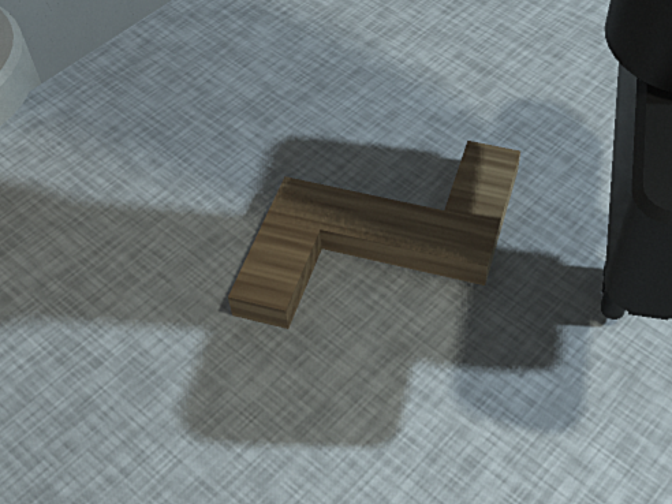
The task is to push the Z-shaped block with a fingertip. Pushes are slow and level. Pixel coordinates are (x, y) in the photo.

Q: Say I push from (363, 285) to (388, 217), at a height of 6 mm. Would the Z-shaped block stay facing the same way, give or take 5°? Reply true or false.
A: true

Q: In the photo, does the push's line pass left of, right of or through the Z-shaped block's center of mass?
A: Through it

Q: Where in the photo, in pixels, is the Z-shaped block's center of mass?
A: (382, 229)
